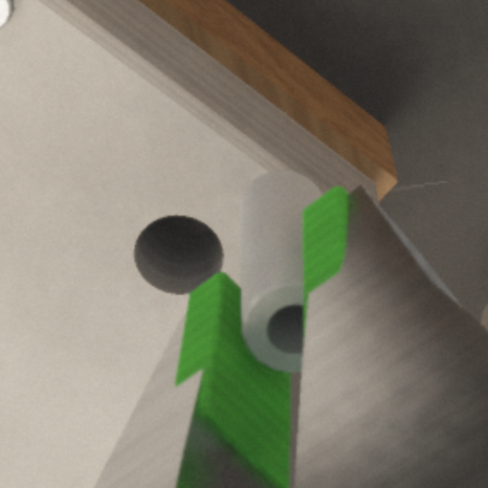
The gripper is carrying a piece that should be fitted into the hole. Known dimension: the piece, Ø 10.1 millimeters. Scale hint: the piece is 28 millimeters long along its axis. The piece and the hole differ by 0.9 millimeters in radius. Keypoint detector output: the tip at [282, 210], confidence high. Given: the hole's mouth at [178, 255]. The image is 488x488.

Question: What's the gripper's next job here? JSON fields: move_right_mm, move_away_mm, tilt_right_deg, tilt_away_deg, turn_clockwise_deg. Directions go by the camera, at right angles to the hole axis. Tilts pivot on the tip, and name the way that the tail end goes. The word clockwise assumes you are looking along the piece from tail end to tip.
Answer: {"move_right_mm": -12.3, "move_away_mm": 13.2, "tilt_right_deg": -2, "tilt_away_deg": 2, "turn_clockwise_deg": 0}
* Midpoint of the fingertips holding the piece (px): [296, 277]
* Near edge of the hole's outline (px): [181, 215]
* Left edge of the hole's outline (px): [133, 251]
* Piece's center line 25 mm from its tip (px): [293, 311]
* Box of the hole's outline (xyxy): [133, 215, 223, 294]
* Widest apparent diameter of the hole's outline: 90 px
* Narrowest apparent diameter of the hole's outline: 79 px
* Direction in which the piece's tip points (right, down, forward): [-0.05, -0.46, 0.89]
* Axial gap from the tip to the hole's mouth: 11.3 mm
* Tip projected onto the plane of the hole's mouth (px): [281, 172]
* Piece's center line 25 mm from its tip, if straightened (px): [283, 318]
